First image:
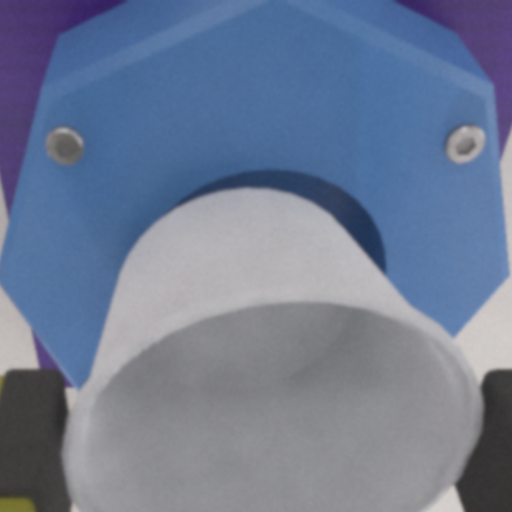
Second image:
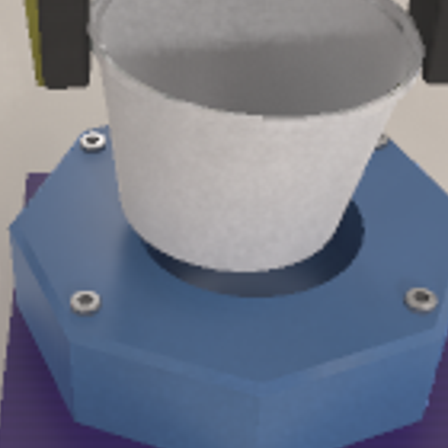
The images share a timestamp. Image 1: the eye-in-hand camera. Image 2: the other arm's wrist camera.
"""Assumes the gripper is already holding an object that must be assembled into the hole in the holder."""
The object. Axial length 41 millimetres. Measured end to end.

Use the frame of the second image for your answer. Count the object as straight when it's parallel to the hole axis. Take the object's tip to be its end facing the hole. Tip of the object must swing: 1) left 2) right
2
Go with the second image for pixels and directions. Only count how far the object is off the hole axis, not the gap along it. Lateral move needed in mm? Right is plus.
4.7 mm
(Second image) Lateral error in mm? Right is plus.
-4.7 mm
